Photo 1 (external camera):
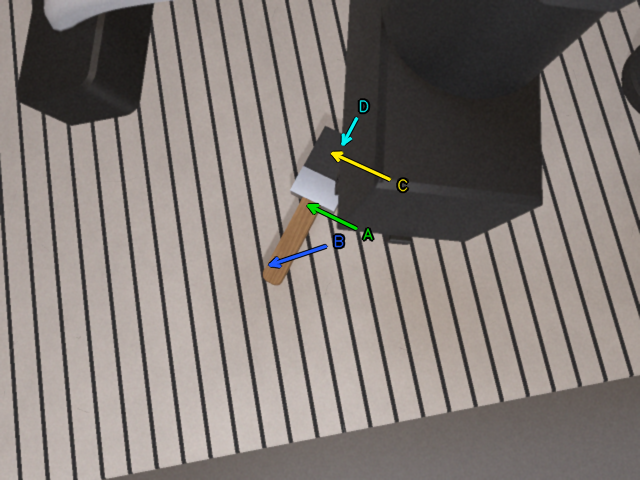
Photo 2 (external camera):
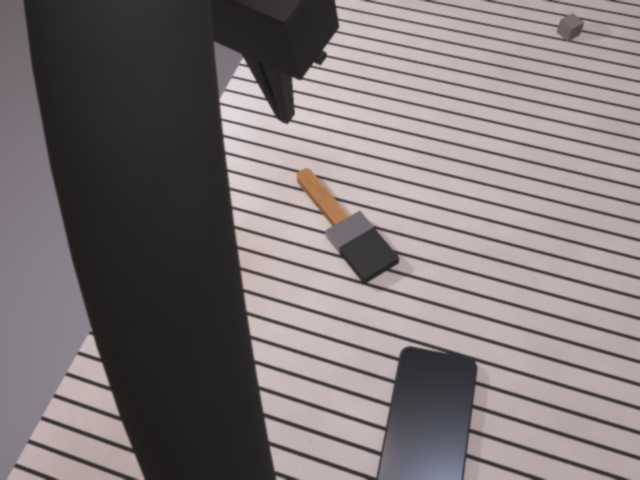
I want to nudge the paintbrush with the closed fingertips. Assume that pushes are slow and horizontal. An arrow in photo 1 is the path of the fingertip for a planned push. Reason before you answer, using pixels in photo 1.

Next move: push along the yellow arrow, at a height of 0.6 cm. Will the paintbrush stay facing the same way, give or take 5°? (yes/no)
Center of mass: (315, 196)
Path: (389, 179) to (332, 153)
Looking along the push, its line passes 4.5 cm right of the center of mass.
Pushing on the right turns it counterclockwise.
Answer: no
